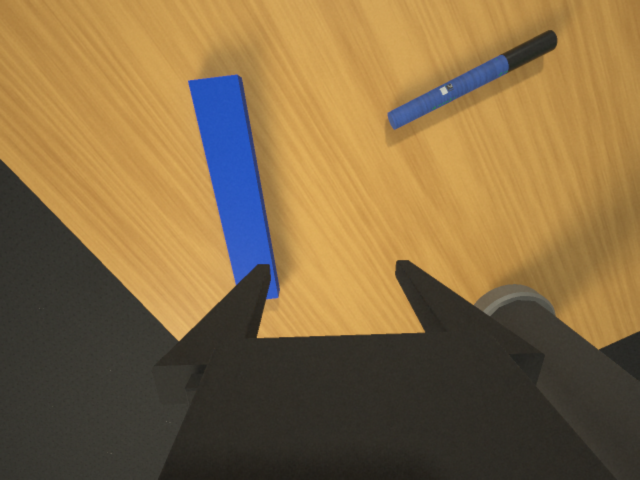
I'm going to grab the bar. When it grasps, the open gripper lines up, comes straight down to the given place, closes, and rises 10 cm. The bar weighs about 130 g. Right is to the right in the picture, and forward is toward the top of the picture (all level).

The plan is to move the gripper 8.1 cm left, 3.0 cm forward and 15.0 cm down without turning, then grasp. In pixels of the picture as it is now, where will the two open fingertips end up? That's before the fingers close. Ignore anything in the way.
(200, 170) and (268, 169)

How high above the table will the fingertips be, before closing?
0.6 cm

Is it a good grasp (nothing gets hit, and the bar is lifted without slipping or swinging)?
Yes

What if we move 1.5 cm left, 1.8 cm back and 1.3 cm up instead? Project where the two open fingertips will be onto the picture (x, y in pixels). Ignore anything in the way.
(237, 319) and (367, 315)

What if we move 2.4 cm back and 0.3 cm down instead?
(273, 308) and (390, 305)

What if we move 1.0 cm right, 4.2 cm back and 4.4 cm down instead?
(296, 298) and (388, 296)

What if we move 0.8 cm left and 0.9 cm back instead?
(255, 287) and (377, 284)

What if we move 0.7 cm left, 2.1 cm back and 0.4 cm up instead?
(258, 312) and (380, 308)

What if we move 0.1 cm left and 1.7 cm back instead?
(269, 301) and (389, 298)

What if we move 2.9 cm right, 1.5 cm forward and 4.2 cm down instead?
(324, 218) and (426, 215)

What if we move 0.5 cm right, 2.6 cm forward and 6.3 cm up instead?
(256, 287) and (477, 281)
